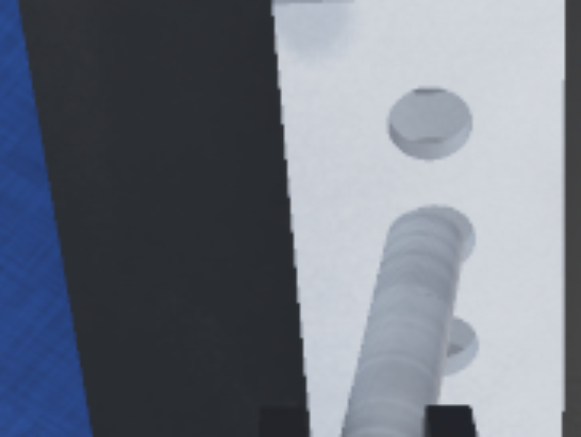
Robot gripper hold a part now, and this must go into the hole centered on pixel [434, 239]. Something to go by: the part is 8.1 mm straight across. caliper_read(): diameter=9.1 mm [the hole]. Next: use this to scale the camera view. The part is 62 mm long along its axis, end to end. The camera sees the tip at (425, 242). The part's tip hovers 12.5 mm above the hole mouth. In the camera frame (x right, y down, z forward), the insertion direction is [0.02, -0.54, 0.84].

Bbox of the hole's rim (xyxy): [393, 205, 475, 272]
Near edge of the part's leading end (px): (423, 209)
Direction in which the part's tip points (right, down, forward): [0.16, -0.52, 0.84]
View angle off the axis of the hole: 35°
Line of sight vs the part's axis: 34°
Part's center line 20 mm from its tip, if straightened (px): (430, 364)
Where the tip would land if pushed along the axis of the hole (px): (422, 177)
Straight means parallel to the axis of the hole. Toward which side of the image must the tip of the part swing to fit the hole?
Left
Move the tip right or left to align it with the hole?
Right
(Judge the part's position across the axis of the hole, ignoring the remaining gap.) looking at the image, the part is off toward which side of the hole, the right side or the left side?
the left side
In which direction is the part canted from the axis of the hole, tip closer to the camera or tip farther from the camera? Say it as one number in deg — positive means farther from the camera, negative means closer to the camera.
1
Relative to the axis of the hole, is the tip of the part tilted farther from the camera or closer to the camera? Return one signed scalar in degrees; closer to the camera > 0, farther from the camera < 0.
-1
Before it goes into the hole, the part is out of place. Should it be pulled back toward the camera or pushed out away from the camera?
Pushed out
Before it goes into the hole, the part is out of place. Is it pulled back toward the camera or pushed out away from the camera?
Pulled back
